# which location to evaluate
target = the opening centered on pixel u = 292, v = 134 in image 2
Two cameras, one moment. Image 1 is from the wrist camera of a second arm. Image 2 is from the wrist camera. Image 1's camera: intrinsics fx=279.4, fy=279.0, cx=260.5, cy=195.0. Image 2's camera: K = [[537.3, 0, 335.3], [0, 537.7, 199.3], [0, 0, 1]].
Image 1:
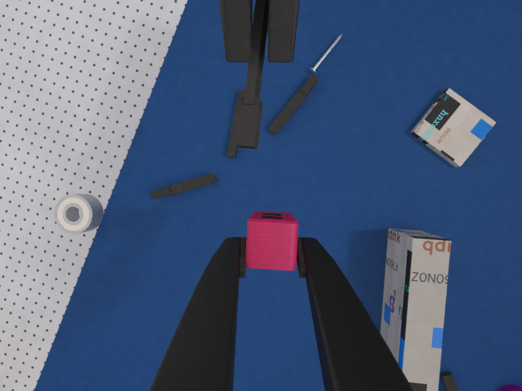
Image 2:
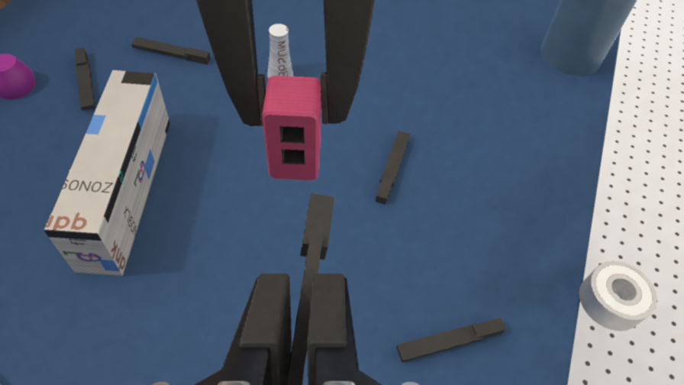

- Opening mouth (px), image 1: (271, 217)
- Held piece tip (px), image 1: (246, 147)
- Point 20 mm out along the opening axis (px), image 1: (274, 170)
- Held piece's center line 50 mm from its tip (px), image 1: (260, 28)
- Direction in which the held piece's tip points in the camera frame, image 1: [-0.12, 0.99, 0.05]
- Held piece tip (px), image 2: (321, 201)
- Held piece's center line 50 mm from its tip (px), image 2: (300, 341)
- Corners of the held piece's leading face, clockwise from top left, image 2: (311, 193), (333, 197), (330, 209), (308, 206)
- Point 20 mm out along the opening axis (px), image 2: (287, 177)
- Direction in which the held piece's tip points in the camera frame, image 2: [0.10, -0.80, 0.59]
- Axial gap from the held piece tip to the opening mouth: 29.5 mm
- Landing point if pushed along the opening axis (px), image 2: (325, 136)
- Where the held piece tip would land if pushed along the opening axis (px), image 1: (243, 215)
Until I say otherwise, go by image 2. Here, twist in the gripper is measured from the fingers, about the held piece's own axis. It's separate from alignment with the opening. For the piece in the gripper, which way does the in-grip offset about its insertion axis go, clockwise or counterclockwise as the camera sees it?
clockwise
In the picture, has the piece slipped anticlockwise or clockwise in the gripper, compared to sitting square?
clockwise
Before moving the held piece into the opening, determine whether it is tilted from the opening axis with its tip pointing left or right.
Right
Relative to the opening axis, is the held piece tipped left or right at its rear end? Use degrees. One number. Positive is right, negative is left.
-4.0
